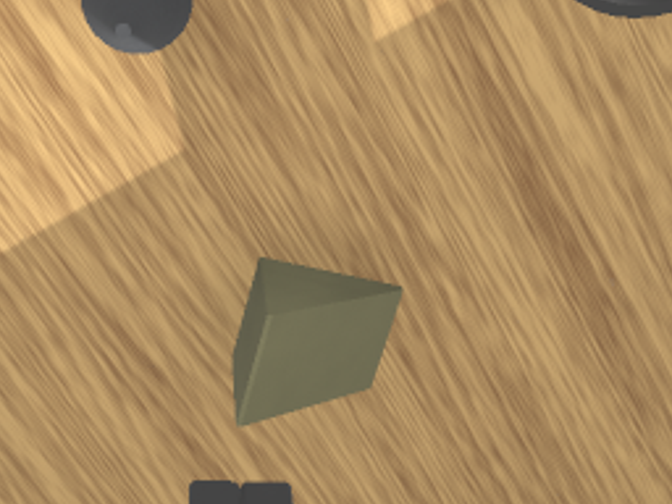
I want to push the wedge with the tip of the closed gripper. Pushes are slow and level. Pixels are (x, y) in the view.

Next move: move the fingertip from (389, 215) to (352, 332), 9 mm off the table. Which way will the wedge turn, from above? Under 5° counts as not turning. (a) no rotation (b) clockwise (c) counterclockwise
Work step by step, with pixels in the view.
In the view, it goes mostly down.
The center of mass is at (299, 338). Projected to the push's height, it's at (297, 328).
The push's line passes right of the center of mass.
Pushing down, right of the center of mass, turns it clockwise.
Answer: b
